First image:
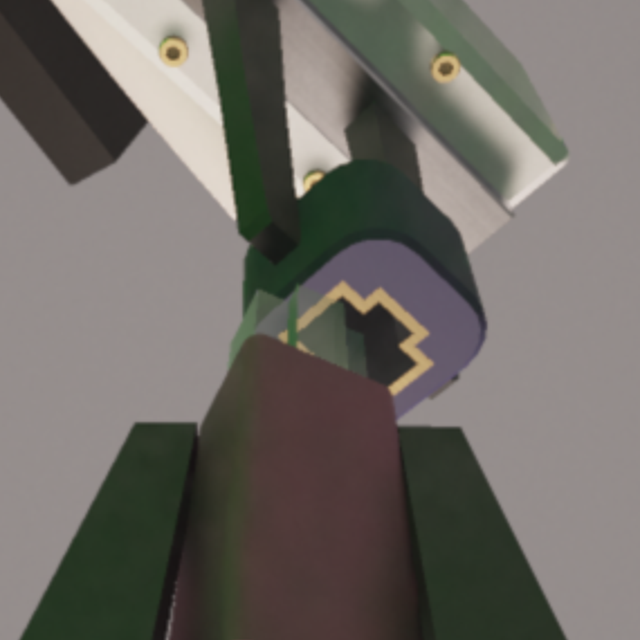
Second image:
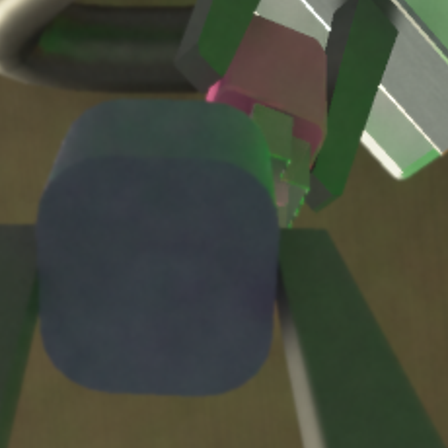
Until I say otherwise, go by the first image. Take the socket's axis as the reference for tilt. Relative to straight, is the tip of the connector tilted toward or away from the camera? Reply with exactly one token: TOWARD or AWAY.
AWAY
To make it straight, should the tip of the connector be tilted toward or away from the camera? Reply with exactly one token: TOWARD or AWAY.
TOWARD
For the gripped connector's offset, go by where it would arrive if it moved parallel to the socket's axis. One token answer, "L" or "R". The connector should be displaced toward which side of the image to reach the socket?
R
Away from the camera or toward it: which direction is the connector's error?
Toward the camera.
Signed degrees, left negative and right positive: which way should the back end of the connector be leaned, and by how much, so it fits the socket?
+2°
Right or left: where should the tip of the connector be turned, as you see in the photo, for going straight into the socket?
left
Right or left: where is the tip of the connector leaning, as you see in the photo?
right
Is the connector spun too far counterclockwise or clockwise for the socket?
Counterclockwise
